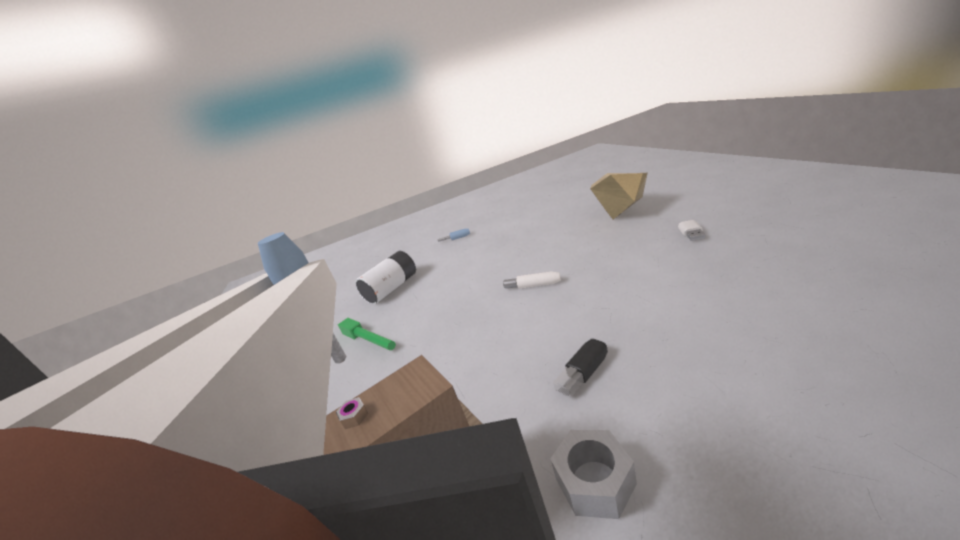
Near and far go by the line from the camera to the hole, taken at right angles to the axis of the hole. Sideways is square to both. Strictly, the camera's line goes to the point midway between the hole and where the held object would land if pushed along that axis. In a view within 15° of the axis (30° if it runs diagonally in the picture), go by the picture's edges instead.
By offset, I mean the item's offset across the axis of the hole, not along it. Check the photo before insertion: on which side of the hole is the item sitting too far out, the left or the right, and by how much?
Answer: The right, 5.5 mm
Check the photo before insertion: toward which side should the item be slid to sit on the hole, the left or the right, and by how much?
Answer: The left, 5.5 mm
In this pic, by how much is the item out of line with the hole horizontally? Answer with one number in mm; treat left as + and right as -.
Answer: -5.5 mm
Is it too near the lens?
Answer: Yes
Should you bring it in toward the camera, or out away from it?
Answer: Out away from it
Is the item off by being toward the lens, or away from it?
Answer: Toward the lens, 10.8 mm.
